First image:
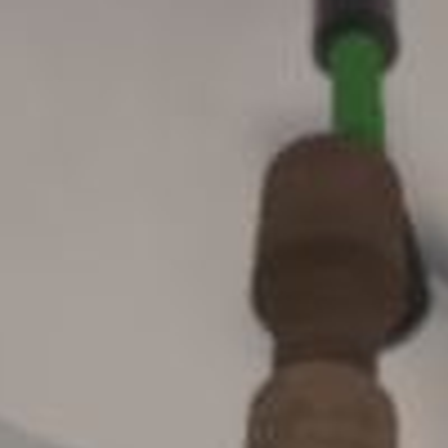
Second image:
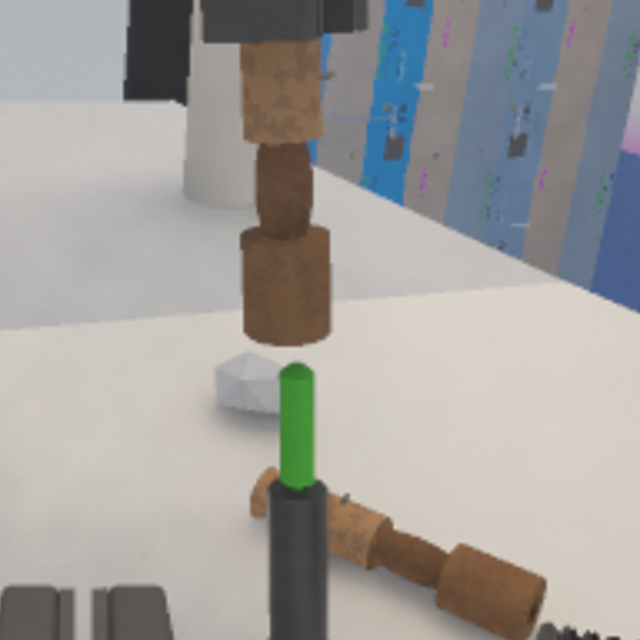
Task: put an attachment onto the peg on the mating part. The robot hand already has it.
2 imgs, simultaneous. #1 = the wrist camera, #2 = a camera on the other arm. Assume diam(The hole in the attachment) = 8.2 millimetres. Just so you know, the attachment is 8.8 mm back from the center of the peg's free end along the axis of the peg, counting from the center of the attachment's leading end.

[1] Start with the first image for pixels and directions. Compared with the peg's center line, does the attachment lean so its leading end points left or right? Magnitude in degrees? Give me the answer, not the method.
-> Right, 1 degree
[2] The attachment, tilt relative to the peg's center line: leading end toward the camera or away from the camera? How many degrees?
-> 0 degrees
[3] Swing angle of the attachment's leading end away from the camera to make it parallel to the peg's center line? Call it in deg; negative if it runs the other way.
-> 0
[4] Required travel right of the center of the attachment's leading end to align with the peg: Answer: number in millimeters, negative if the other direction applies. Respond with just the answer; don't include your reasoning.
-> +3.6
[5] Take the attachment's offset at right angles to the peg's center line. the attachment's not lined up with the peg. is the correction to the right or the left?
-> to the right
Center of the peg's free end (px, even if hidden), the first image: (358, 155)
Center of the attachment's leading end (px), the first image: (331, 190)
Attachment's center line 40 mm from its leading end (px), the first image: (323, 408)
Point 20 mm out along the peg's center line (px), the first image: (361, 246)
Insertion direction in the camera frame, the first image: [0.01, -0.49, 0.87]
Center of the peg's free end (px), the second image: (296, 365)
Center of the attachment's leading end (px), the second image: (287, 331)
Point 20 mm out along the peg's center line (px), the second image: (295, 276)
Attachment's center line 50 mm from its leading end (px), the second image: (281, 94)
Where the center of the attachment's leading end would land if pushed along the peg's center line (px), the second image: (287, 370)
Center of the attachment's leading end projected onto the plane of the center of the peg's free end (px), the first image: (331, 152)
